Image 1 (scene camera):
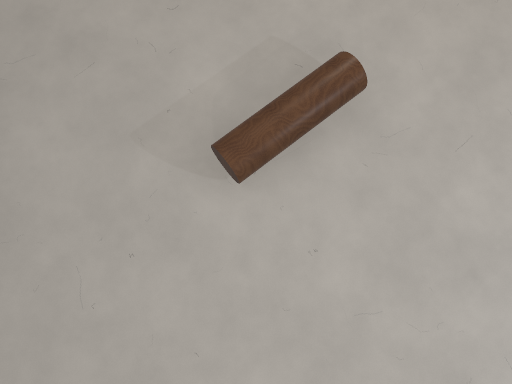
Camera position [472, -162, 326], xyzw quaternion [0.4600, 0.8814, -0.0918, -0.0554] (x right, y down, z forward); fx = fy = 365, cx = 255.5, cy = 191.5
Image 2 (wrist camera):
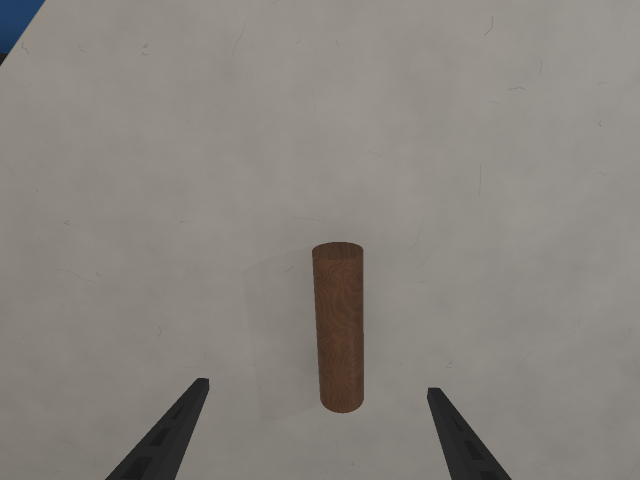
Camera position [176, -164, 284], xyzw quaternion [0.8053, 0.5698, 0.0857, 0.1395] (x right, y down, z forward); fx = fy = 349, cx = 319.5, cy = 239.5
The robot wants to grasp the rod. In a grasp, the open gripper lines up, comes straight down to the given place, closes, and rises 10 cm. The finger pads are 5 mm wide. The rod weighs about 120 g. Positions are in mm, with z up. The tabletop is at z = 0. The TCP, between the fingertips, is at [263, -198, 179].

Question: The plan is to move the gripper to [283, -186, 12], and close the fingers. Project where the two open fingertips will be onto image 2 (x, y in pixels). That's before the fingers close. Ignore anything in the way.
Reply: [297, 255] and [394, 259]

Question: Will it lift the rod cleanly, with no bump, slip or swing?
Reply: Yes
